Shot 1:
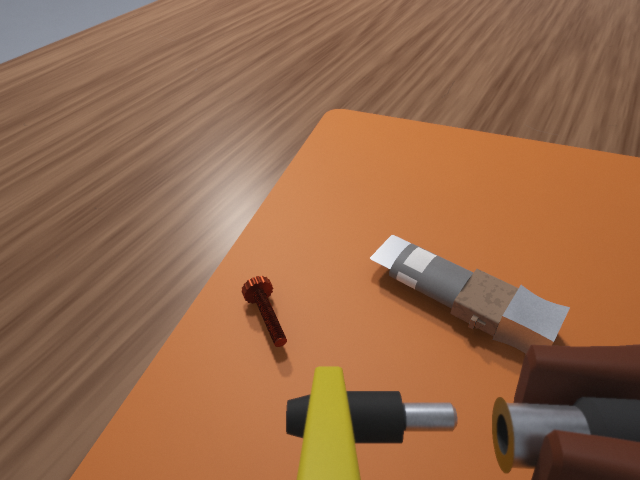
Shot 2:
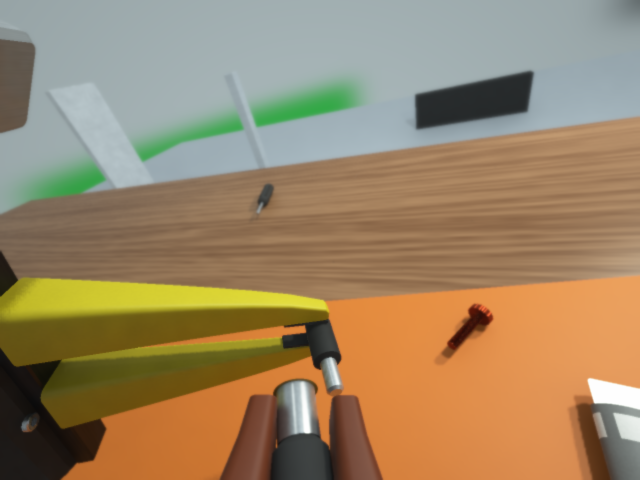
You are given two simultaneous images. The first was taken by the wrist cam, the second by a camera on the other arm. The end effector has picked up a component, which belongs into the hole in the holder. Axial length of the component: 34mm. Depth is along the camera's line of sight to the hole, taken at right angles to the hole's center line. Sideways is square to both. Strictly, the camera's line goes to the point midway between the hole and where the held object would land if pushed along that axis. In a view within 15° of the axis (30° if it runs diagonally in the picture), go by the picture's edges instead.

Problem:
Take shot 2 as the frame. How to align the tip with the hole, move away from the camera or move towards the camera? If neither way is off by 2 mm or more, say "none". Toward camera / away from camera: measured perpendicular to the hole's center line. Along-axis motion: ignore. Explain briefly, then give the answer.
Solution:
Shot 2: tip at (336, 392), hole at (295, 392)
Shot 1: tip at (454, 416), hole at (502, 434)
Let g be the gap along the axis, d the offset away from shot 2's camera, and s the offset to the right in shot 2
s ≈ 11.2 mm
In shot 2 it looks -1.7 mm out along the axis: 0.86 g - 0.5 d + 0.04 s = -1.7
In shot 1 it looks 8.8 mm out along the axis: 0.96 g + 0.24 d + 0.16 s = 8.8
Solving: g = 4.4 mm, d = 11.8 mm
Answer: Towards
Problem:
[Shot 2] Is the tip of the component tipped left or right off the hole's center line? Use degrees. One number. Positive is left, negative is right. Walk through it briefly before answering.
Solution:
Tip at (336, 392)
20 mm back along its center line: (321, 339)
If it were straight, that would be at (325, 338)
The difference has a component of 3.6 px left
At about 2.76 px/mm, that's 3.6 / 2.76 = 1.3 mm
Its back end leans asin(1.3 / 20) = 4° that way, so its tip points right
Answer: -4
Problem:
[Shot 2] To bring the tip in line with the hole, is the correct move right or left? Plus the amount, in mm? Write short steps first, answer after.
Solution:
Tip at (336, 392), hole at (295, 392)
Gap along the axis ≈ 4.4 mm
Pushed straight in, it lands at (339, 407)
Its miss has a component of 40.8 px right
Scale that way ≈ 3.65 px/mm
Offset = 40.8 / 3.65 = 11.2 mm
Answer: 11.2 mm left
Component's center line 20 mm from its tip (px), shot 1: (355, 416)
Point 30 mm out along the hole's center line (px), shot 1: (322, 424)
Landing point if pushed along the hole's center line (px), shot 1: (477, 418)
